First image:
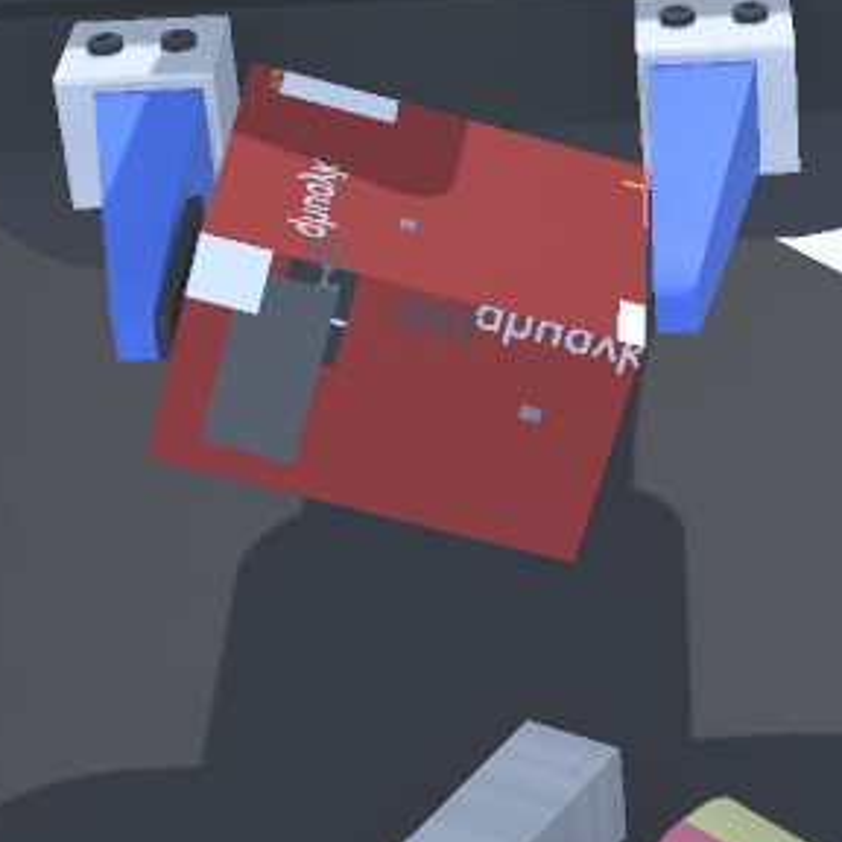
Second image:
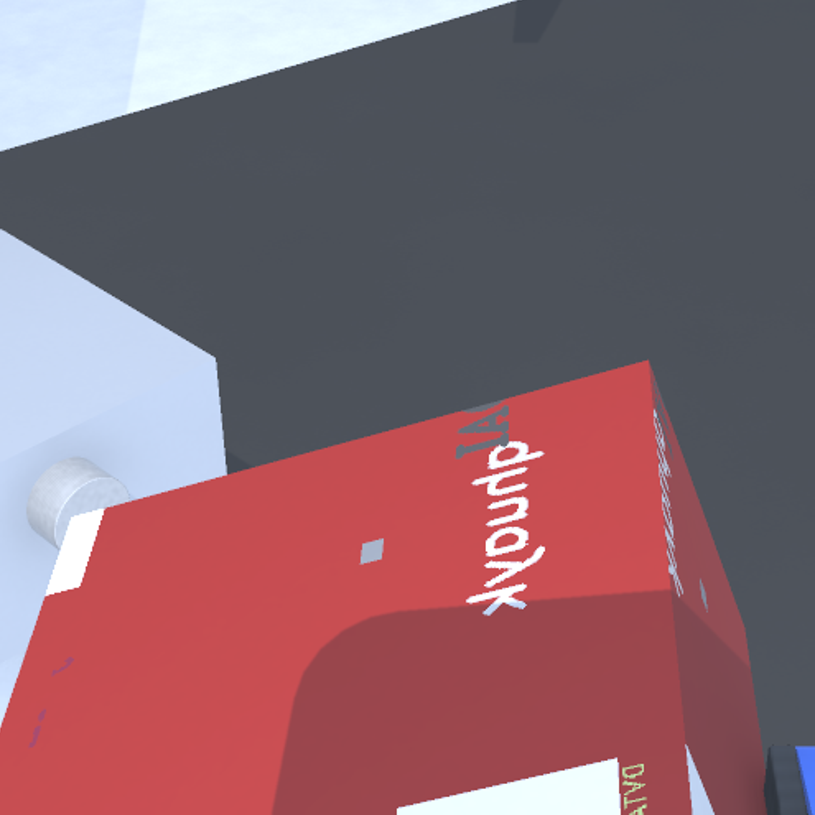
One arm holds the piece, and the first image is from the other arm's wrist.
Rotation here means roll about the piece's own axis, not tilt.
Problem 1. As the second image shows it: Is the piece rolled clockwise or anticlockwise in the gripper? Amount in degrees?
19° anticlockwise
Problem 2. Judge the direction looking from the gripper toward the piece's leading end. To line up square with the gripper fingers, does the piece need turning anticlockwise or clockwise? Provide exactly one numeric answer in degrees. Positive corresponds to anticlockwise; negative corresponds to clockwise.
-19
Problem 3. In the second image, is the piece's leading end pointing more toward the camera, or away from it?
Away
